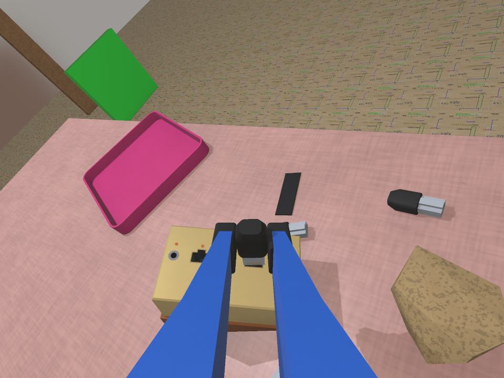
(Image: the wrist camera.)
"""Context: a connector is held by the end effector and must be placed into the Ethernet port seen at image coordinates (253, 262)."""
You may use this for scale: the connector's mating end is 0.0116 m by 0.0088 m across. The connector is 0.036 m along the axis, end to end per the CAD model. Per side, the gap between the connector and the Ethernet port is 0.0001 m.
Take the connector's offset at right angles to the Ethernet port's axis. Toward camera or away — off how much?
13.1 mm toward the camera.
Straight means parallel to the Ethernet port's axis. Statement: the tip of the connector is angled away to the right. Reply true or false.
true
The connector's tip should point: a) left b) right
a
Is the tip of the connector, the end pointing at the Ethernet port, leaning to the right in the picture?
Yes
